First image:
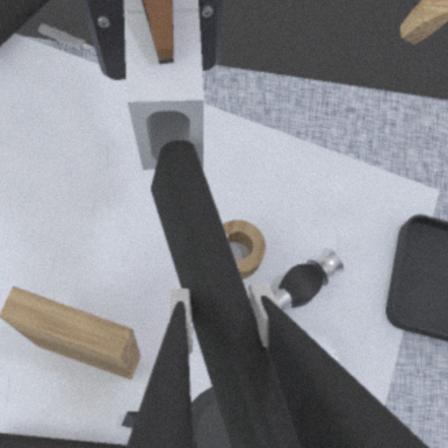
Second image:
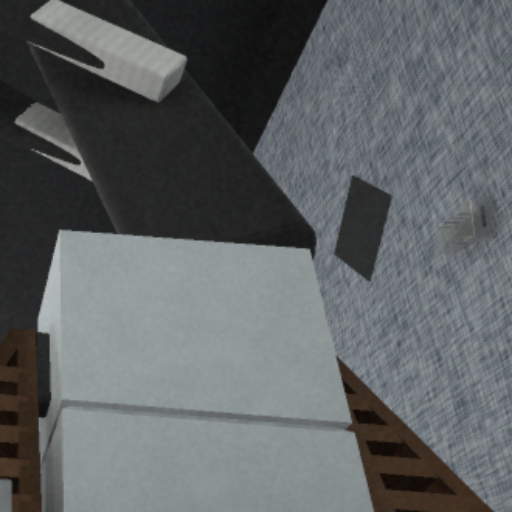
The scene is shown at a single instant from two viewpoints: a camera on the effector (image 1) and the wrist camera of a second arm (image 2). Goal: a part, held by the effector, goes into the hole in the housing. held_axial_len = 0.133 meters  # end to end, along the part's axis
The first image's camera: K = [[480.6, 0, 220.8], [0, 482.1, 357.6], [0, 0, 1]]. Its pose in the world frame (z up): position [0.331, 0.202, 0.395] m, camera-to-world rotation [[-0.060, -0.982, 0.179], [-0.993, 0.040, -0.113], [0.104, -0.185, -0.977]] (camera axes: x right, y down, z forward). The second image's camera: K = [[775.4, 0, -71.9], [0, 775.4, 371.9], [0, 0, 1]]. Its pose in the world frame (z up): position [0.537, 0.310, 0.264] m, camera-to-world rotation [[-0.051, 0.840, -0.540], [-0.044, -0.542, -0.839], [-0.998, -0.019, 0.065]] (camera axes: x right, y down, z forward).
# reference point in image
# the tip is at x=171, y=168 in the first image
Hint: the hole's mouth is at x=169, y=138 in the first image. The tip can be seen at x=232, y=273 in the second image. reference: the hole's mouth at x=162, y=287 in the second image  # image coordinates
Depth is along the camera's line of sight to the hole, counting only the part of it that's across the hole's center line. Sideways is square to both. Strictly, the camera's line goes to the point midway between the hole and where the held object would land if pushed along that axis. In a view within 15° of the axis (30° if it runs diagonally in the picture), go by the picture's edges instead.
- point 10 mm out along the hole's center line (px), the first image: x=171, y=163
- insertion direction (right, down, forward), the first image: [-0.06, -0.99, 0.15]
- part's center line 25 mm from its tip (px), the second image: x=187, y=200
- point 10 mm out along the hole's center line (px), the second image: x=158, y=245
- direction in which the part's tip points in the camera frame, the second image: [0.09, 0.69, -0.72]
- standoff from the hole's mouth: 4.3 mm
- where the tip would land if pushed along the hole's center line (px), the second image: x=235, y=291
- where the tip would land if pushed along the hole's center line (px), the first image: x=171, y=158
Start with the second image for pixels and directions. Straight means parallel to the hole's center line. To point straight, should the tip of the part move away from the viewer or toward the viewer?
away
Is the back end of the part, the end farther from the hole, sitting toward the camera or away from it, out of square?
Away from it
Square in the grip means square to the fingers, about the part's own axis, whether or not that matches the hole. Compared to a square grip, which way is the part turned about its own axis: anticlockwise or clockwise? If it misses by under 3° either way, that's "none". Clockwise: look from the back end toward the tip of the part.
clockwise
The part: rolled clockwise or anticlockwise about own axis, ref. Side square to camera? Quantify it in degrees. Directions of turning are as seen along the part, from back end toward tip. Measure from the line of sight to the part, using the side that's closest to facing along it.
21° anticlockwise
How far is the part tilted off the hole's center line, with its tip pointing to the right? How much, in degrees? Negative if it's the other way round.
14
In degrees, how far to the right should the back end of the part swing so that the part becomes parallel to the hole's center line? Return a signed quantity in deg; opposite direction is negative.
14
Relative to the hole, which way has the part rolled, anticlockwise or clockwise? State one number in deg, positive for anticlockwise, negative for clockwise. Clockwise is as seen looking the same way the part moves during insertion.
-18
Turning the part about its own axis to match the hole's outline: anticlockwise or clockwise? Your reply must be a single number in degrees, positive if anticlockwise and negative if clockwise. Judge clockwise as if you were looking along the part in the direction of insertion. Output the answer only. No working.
18
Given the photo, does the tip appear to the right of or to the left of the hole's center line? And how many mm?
12.2 mm right
